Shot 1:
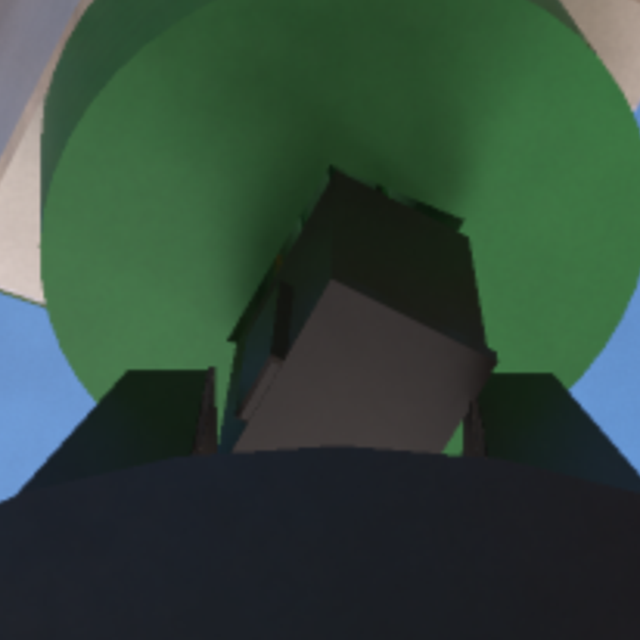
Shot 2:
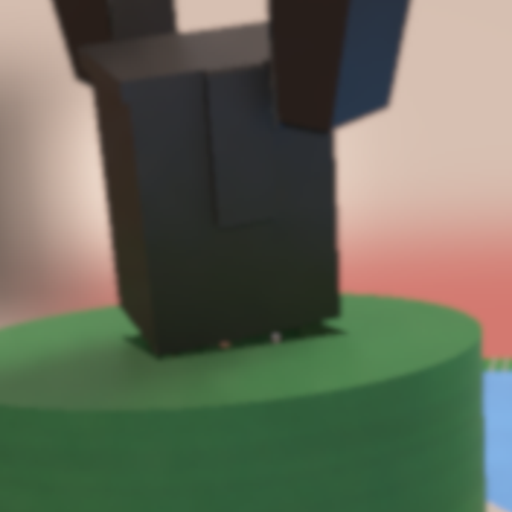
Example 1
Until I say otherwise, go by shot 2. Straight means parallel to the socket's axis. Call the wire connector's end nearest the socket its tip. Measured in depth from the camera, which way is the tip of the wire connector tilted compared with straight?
Away from the camera

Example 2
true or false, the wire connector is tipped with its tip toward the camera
false

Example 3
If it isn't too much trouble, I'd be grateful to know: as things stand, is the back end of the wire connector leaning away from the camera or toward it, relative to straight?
Toward

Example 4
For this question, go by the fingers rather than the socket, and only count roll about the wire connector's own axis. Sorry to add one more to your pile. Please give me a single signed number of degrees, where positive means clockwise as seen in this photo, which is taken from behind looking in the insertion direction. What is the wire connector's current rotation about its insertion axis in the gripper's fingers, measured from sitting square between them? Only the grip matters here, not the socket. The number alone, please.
28

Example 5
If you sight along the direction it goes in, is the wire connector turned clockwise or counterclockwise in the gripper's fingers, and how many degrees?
Clockwise, 28 degrees

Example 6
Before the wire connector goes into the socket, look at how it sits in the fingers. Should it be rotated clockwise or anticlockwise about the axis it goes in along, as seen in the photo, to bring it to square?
It should be rotated anticlockwise.
